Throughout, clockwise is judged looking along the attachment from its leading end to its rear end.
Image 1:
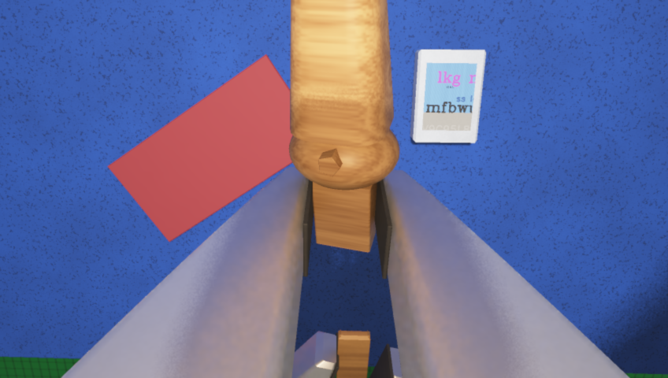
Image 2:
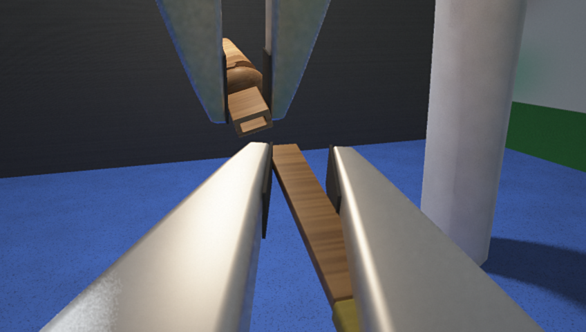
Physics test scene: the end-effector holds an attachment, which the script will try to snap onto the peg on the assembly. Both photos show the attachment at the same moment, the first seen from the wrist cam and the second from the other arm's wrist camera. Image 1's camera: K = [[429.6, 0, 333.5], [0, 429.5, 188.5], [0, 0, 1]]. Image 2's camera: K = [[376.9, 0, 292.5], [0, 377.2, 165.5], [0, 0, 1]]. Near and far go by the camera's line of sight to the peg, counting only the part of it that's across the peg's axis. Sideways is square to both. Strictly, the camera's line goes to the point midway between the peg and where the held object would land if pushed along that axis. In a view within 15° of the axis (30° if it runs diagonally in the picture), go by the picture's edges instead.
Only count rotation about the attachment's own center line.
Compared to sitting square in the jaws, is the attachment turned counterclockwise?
Yes
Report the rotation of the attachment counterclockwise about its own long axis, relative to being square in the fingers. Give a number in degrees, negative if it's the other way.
15
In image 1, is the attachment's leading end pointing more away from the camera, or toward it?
Away
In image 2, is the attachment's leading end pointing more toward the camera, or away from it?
Toward
